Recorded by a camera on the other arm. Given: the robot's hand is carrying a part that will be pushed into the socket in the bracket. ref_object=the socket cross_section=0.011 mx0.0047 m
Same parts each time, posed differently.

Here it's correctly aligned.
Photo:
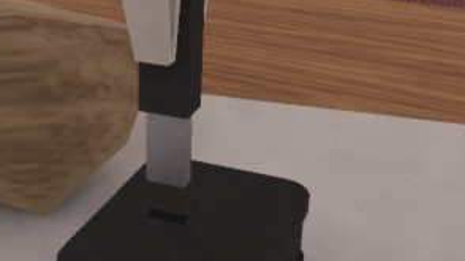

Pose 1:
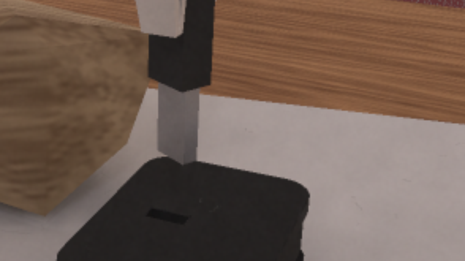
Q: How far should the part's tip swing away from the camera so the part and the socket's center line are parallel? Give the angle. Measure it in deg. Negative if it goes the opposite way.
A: 1
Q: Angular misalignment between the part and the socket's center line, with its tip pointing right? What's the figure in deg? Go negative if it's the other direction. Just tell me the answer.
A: 0
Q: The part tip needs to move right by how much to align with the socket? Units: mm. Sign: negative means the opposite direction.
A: -2.0
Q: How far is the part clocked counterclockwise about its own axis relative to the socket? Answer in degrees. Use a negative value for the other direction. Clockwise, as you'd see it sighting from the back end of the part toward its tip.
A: -29
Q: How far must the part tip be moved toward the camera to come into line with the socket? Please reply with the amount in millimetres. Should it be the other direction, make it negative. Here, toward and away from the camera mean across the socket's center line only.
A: -0.5
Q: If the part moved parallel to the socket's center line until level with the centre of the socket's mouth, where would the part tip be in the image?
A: (175, 216)
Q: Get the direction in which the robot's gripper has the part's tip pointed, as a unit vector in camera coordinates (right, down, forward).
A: [0.00, 0.93, 0.36]
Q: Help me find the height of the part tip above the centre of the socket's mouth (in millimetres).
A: 17.9

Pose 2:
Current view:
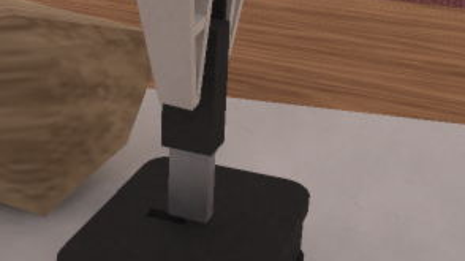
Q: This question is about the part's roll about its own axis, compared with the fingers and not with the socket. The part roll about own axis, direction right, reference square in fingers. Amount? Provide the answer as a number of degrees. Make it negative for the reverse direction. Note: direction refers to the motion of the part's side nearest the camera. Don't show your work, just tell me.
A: 0
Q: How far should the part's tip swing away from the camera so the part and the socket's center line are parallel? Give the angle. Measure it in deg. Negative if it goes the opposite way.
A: 0
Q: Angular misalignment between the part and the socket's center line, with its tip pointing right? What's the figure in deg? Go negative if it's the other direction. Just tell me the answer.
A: 0
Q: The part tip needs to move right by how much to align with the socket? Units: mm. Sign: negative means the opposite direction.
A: -5.9
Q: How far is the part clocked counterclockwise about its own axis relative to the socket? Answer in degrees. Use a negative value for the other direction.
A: -1
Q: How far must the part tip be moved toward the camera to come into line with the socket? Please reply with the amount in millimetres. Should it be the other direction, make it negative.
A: -3.5
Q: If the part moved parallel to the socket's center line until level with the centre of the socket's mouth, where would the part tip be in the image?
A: (189, 223)
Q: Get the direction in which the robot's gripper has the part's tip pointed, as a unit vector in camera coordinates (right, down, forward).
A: [0.00, 0.93, 0.37]
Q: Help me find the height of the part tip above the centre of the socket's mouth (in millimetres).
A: 2.5

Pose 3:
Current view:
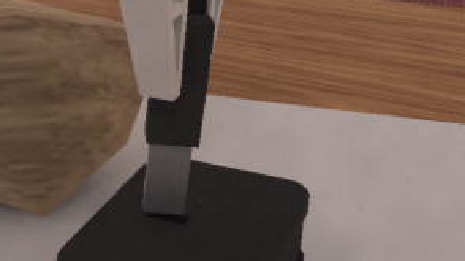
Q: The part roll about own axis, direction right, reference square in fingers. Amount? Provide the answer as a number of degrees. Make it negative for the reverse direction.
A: 27
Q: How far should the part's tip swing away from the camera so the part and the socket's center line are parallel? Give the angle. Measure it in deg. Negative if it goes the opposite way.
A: 2
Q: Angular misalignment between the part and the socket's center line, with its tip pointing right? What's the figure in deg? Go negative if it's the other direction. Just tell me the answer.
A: -5
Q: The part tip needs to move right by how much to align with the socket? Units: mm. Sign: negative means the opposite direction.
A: 1.3
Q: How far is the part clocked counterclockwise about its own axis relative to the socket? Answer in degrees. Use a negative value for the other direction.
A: 27
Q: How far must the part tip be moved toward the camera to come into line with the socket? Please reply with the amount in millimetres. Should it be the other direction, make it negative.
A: -1.1
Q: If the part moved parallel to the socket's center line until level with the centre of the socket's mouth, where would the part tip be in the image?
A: (162, 217)
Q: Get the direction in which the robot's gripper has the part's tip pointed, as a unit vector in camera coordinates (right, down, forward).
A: [-0.08, 0.93, 0.35]
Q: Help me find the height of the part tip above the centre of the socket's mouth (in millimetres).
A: 2.5

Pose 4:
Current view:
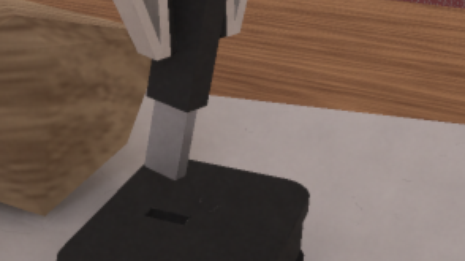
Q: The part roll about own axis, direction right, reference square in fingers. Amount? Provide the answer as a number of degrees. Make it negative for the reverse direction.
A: 18
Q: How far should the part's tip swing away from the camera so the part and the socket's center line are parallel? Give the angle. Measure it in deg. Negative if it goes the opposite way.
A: 2
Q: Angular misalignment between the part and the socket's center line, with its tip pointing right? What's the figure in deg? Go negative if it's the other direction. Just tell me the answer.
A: -8
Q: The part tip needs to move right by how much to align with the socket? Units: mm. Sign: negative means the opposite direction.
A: 1.0
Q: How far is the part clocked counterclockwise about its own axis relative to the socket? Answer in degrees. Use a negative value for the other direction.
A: -15
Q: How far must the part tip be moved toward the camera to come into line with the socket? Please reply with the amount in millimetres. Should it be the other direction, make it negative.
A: 6.8
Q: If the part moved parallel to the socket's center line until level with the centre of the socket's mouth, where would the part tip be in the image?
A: (164, 202)
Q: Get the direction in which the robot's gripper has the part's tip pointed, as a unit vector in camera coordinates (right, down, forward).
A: [-0.13, 0.93, 0.34]
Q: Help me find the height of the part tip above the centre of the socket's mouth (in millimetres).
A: 9.6

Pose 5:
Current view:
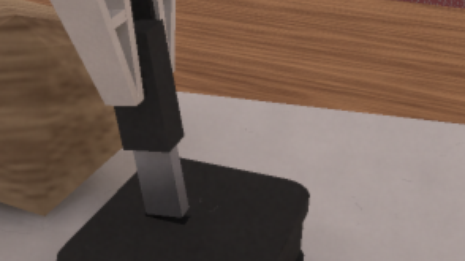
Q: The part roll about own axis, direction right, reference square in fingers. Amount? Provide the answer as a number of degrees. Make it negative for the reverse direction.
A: 0
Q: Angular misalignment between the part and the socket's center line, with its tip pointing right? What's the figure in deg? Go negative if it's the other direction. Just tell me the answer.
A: 11
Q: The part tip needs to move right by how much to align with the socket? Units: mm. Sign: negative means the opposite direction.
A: 0.0
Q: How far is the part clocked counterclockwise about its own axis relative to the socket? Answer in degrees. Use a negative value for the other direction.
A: -3
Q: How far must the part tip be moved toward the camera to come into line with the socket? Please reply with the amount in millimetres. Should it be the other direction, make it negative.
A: 0.1
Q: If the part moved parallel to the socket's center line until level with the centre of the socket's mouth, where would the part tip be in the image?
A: (167, 215)
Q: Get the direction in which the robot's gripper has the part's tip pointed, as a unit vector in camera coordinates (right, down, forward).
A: [0.20, 0.91, 0.36]
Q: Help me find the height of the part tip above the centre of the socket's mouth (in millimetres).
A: 1.2
